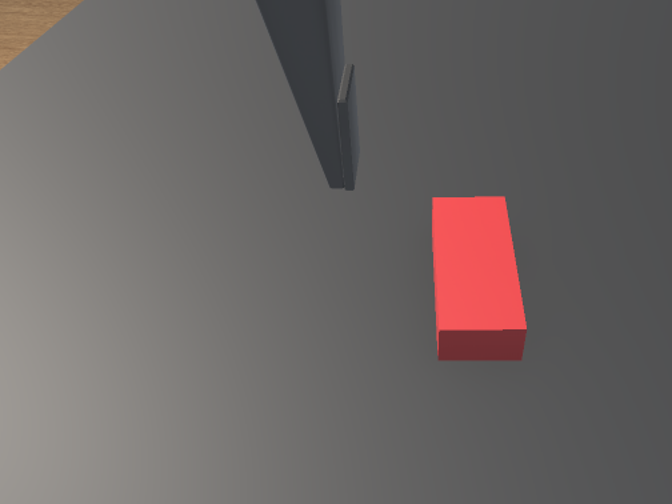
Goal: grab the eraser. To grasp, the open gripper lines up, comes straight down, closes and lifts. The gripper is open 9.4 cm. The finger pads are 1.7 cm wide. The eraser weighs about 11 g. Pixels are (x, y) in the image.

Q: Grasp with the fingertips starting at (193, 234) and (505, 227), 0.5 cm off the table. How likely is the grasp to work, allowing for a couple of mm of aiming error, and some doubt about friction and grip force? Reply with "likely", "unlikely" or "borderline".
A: unlikely
